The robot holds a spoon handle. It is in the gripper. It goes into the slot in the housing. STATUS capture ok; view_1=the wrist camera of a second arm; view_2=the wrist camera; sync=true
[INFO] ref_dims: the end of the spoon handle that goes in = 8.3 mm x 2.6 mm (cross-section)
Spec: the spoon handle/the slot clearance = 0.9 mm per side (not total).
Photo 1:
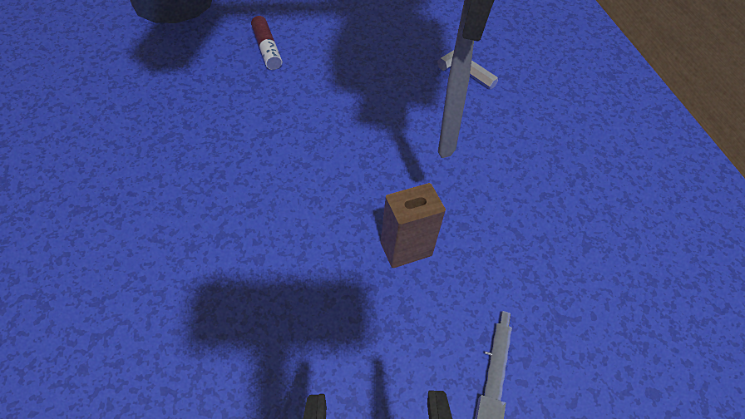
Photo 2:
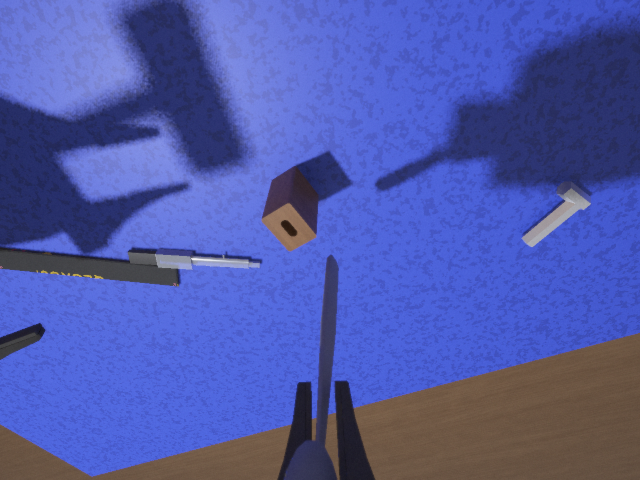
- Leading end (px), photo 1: (446, 155)
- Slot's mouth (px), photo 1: (415, 203)
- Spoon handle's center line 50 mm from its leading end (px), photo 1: (461, 64)
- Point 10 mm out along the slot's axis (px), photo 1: (418, 188)
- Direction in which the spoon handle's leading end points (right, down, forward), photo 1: [0.02, 0.54, 0.84]
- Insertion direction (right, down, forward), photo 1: [-0.05, 0.57, 0.82]
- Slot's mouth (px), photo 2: (289, 228)
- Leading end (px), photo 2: (333, 258)
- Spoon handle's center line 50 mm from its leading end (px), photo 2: (327, 342)
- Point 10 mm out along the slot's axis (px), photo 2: (287, 241)
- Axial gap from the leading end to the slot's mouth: 11 mm
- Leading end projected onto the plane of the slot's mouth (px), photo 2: (332, 243)
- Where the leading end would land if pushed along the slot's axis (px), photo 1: (441, 172)
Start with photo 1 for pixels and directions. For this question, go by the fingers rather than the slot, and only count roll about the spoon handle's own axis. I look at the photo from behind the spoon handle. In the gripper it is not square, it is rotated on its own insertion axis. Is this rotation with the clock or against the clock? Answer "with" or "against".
against
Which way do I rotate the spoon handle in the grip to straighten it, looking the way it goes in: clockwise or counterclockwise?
clockwise
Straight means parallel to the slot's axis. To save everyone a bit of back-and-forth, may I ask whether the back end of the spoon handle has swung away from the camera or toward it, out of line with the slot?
Toward
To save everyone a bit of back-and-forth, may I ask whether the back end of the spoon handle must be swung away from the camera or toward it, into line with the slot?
Away
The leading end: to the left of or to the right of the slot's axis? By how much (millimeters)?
Right, 8 mm
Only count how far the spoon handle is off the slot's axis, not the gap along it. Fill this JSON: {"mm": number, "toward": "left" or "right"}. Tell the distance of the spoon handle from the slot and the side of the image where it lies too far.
{"mm": 8, "toward": "right"}
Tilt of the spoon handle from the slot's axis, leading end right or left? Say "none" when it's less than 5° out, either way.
none
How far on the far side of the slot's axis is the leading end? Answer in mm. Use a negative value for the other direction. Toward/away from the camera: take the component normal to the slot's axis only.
20
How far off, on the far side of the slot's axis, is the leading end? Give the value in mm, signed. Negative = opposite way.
20
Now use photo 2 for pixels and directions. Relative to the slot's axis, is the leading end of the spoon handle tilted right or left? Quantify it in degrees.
Right, 3°
